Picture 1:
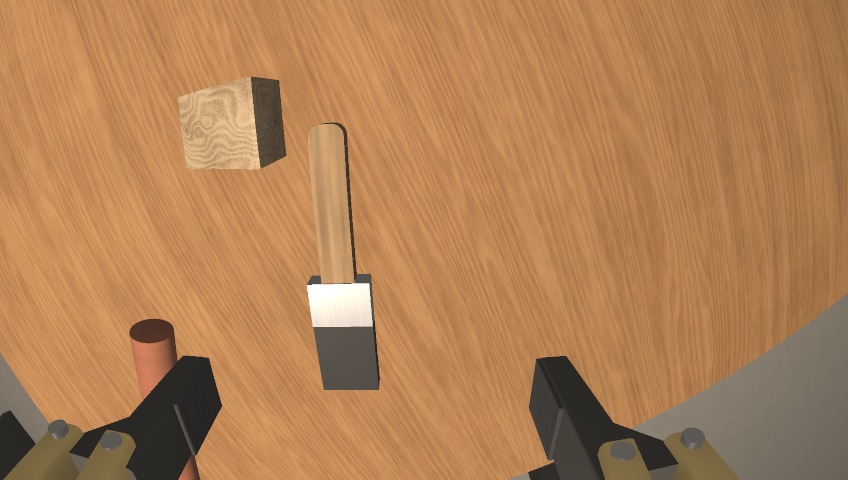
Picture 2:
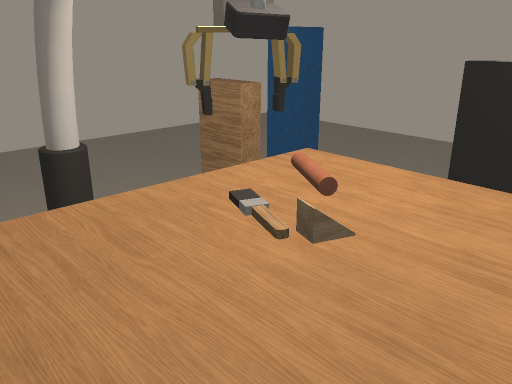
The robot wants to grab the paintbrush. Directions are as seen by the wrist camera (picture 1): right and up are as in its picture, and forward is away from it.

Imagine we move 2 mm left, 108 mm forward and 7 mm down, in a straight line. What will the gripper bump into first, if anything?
Nothing

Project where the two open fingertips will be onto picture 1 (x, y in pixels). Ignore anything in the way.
[312, 328] and [473, 327]

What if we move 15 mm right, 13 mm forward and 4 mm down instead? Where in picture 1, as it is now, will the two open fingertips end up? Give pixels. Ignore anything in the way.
[286, 386] and [570, 379]

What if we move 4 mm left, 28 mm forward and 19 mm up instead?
[240, 293] and [498, 292]

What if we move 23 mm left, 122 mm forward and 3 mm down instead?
[280, 314] and [429, 314]

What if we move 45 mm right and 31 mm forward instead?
[399, 358] and [637, 344]

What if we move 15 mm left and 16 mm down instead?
[173, 430] and [467, 443]

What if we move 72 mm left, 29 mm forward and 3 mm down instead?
[88, 345] and [277, 361]

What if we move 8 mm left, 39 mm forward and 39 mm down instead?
[254, 449] and [475, 453]
